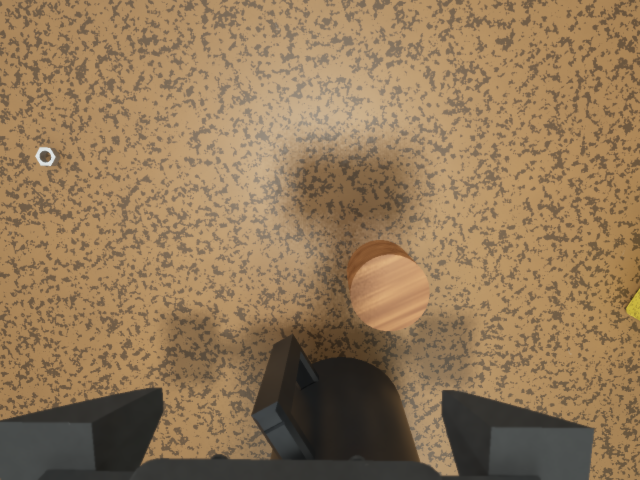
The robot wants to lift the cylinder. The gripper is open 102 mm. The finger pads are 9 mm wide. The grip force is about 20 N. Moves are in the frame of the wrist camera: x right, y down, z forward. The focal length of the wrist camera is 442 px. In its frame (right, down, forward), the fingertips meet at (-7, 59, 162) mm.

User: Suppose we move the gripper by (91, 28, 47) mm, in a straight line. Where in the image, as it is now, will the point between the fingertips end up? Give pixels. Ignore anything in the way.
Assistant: (498, 422)

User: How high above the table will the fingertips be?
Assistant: 52 mm

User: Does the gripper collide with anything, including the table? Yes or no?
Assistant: Yes
